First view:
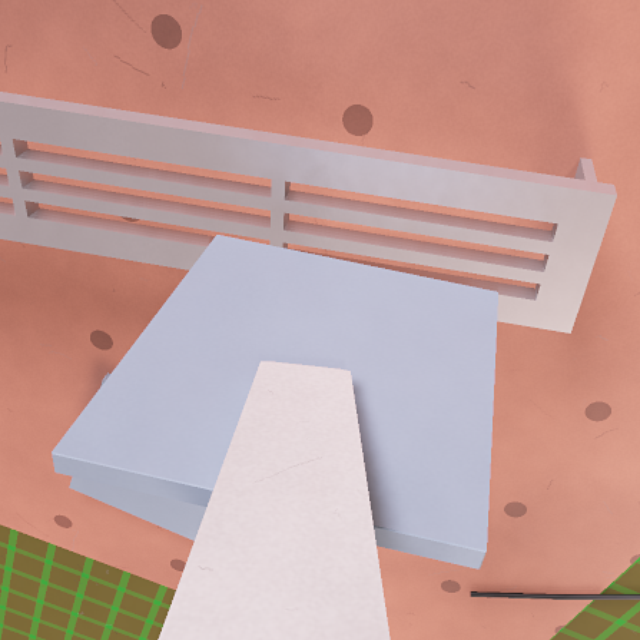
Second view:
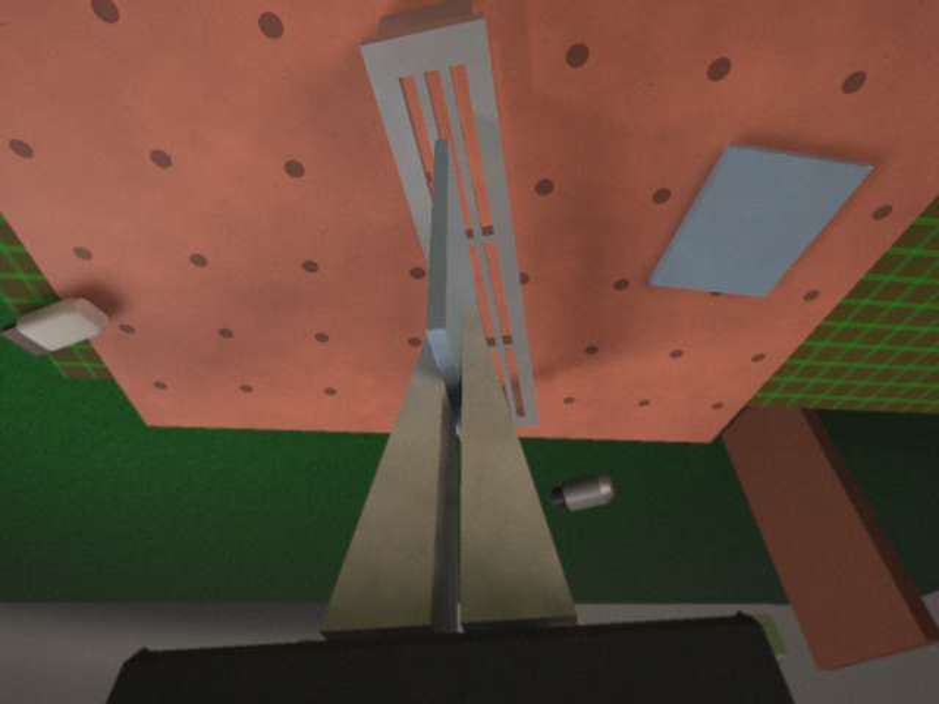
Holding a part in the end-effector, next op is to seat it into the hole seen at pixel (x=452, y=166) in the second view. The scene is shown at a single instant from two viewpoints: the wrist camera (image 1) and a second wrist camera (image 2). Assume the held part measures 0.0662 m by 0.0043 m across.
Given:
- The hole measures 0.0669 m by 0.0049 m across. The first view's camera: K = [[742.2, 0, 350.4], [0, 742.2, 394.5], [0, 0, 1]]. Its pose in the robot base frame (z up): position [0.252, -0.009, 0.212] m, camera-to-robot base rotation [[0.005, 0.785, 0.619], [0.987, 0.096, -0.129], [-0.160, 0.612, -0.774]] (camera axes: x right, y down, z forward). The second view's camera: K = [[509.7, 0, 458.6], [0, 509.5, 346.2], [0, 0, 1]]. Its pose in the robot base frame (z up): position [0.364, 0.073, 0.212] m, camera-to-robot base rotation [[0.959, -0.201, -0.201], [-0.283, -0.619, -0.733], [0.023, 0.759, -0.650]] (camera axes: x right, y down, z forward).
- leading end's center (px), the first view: [354, 270]
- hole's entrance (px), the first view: [413, 242]
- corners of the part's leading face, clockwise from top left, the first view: [217, 234], [498, 291], [493, 307], [216, 250]
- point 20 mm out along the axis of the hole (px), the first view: [405, 281]
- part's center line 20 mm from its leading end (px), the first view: [338, 314]
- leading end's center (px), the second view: [458, 225]
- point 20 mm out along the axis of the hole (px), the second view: [453, 197]
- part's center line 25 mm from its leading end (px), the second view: [458, 272]
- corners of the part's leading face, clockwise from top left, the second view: [434, 139], [448, 137], [476, 290], [465, 291]
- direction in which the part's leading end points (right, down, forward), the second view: [-0.01, -0.77, 0.63]
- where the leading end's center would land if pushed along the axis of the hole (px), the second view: [457, 194]
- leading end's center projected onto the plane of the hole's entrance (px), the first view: [367, 233]

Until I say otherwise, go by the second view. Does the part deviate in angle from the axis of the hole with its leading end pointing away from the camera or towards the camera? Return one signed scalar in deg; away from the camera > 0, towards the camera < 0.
-1

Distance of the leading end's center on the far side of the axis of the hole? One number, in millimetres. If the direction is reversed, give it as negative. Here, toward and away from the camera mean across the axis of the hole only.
11.8

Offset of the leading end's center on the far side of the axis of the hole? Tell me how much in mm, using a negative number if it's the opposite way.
11.8

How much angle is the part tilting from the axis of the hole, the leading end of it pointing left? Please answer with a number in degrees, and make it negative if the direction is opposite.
-1

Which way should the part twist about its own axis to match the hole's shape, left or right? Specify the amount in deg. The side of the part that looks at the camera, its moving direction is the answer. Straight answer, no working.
2° left

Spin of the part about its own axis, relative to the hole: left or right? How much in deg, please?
2° right
